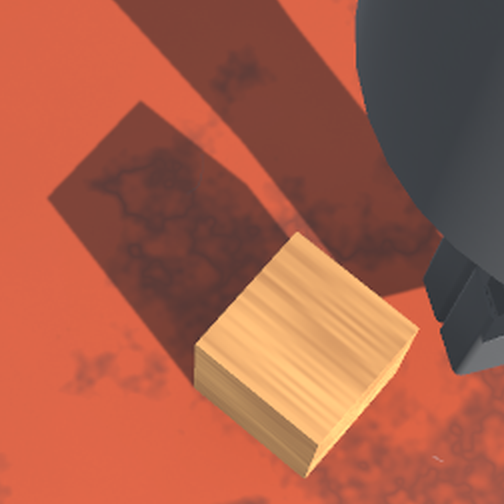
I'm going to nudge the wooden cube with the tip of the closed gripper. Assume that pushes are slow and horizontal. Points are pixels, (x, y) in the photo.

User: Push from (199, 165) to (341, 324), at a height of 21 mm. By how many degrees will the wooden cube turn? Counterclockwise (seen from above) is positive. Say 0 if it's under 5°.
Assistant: -43
